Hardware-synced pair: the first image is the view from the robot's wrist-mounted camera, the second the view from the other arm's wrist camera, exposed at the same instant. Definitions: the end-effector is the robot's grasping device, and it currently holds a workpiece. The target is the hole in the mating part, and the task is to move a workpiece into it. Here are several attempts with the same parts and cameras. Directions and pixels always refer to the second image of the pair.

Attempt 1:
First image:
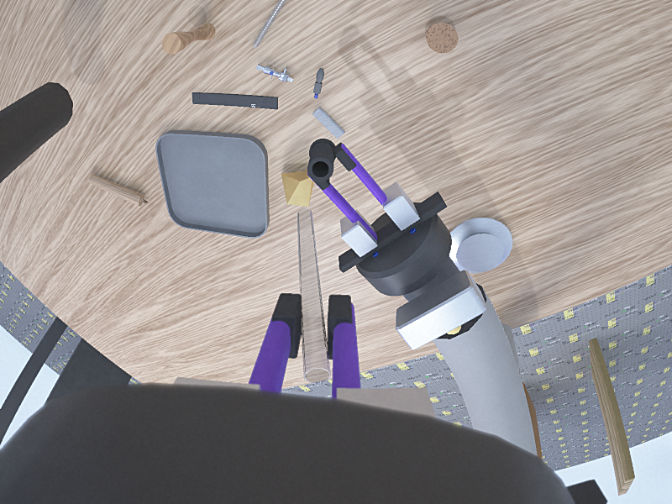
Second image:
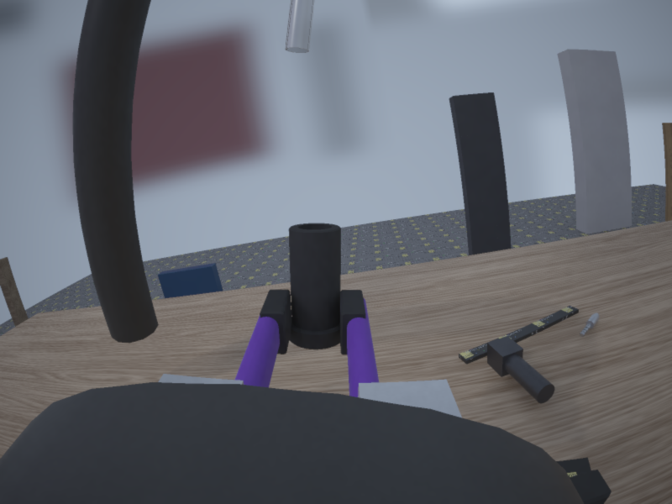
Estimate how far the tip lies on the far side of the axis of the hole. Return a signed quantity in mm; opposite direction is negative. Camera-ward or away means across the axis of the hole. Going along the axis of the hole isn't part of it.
1.1
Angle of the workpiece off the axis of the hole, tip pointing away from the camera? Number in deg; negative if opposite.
5
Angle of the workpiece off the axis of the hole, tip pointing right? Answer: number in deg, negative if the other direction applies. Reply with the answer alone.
-5

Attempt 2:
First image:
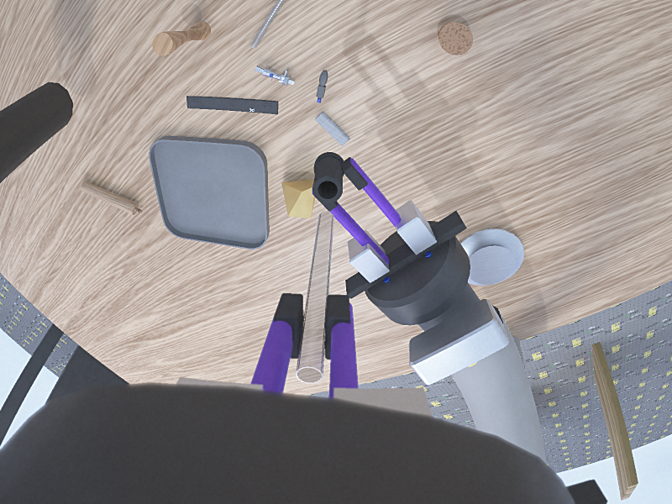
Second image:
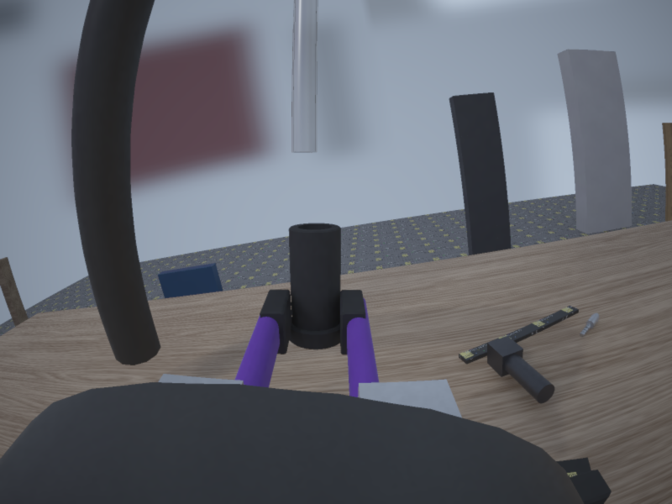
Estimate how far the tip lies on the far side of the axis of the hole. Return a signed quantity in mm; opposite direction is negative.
-3.3
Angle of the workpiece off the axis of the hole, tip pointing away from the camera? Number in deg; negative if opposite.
-1
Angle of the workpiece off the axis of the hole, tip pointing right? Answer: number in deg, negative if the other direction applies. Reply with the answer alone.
0

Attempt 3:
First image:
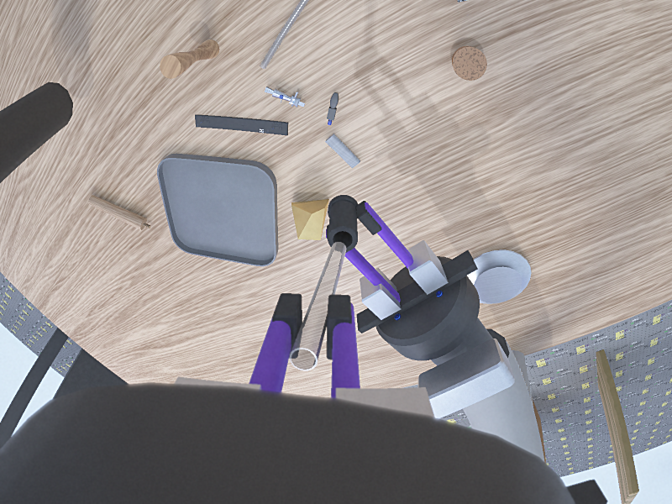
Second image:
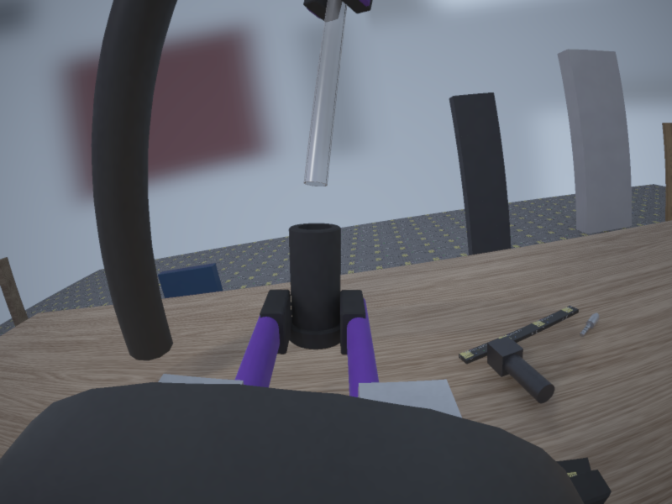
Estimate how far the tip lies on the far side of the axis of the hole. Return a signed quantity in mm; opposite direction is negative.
3.0
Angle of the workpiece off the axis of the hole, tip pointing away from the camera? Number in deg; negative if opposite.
-14
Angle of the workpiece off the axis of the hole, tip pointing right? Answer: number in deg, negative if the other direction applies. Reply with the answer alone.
-6

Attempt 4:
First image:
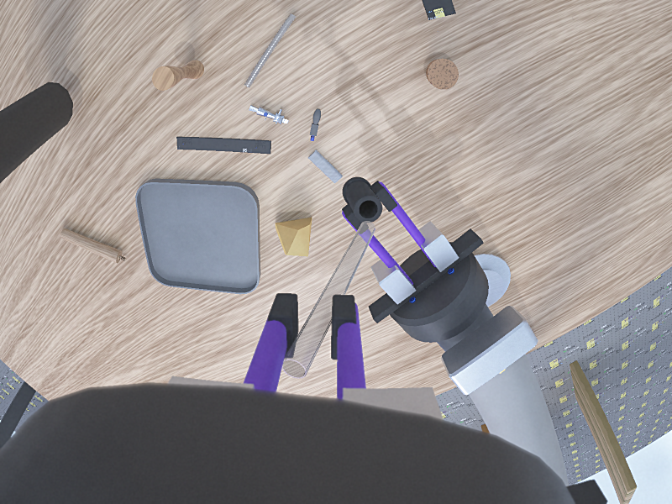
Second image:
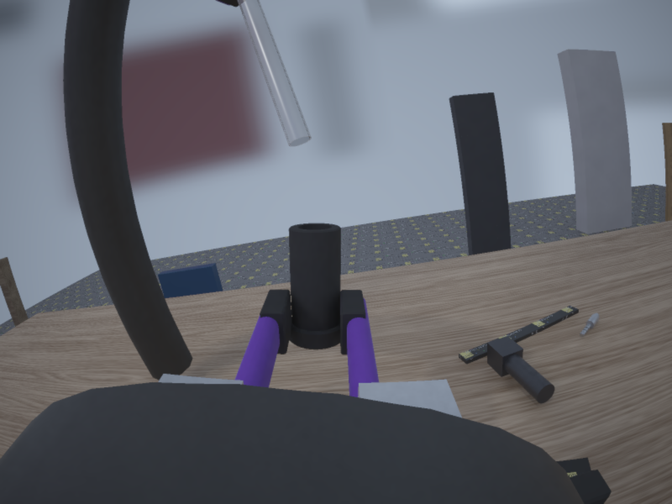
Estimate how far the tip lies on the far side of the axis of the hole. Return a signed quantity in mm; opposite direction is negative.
3.5
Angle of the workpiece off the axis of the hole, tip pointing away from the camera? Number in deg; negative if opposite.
-14
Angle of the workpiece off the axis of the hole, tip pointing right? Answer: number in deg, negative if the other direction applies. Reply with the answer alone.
19

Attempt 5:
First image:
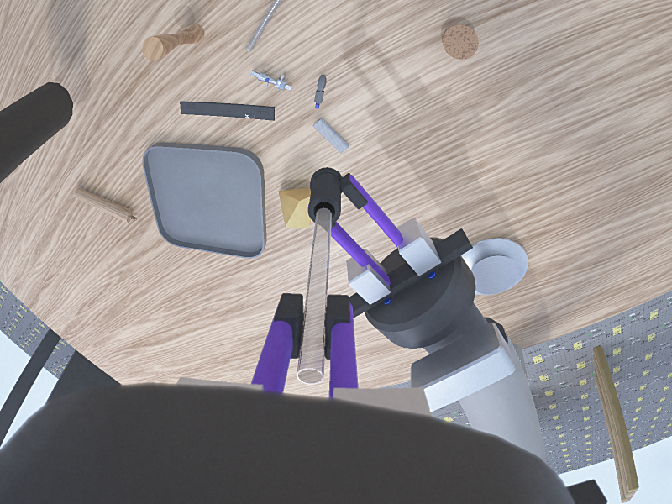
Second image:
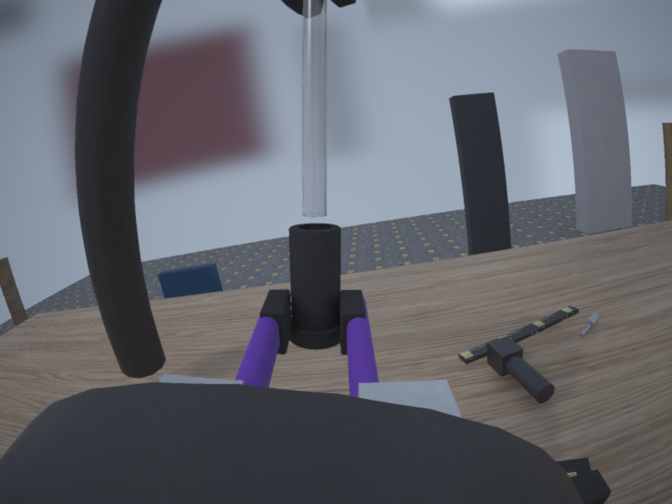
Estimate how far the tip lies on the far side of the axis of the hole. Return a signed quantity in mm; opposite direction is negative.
0.0
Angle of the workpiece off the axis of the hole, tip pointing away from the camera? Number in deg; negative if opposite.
0
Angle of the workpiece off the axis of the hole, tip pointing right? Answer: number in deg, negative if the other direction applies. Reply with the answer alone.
0
